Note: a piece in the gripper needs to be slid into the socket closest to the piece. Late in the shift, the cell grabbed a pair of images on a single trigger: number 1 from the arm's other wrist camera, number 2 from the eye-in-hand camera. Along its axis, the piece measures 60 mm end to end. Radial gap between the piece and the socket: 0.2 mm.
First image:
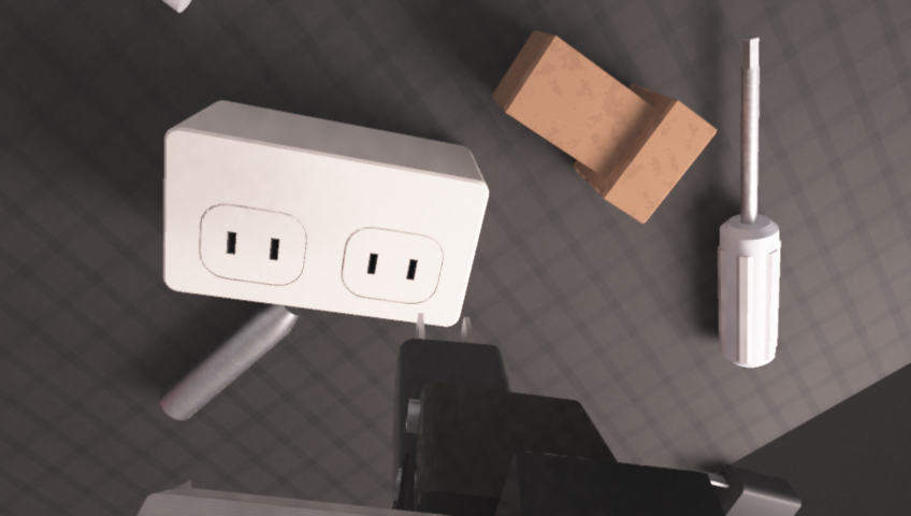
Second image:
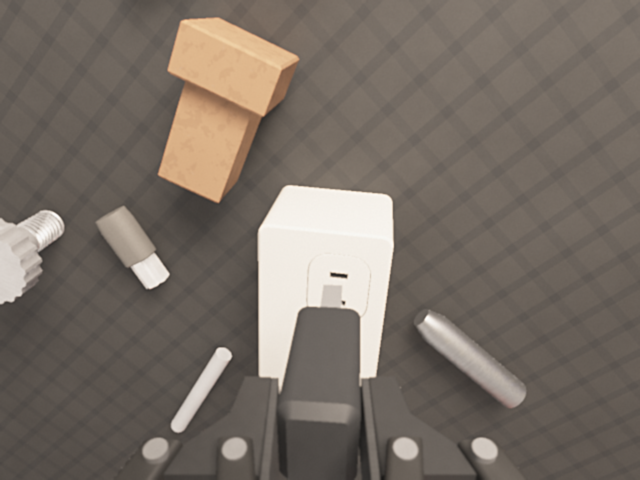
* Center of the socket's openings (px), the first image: (392, 266)
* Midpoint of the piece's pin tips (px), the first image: (442, 323)
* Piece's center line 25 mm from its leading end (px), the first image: (448, 382)
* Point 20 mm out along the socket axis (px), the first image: (391, 296)
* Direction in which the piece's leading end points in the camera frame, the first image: [-0.10, -0.45, 0.89]
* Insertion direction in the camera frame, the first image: [-0.10, -0.41, 0.91]
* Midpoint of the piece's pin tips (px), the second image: (332, 302)
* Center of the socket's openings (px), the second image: (337, 289)
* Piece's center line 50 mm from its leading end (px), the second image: (320, 418)
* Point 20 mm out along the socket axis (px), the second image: (332, 317)
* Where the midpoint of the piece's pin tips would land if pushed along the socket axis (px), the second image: (340, 258)
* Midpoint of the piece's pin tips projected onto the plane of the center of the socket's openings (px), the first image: (435, 273)
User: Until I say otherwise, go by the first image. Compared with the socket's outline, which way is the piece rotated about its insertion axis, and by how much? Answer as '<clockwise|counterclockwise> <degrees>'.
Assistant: counterclockwise 3
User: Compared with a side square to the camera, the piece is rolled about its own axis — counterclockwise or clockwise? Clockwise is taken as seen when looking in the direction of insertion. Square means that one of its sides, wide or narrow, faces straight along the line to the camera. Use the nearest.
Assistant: Clockwise
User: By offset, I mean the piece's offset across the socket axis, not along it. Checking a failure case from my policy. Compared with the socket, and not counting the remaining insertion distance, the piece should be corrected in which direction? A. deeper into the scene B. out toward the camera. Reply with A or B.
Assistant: B
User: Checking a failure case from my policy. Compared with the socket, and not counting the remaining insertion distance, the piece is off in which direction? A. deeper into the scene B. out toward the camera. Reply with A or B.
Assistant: A
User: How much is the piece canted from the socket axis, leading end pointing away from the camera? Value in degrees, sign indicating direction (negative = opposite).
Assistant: -3
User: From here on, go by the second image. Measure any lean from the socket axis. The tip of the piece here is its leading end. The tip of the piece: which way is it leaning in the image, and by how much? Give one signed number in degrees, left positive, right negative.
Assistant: 3°
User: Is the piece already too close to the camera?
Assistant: Yes
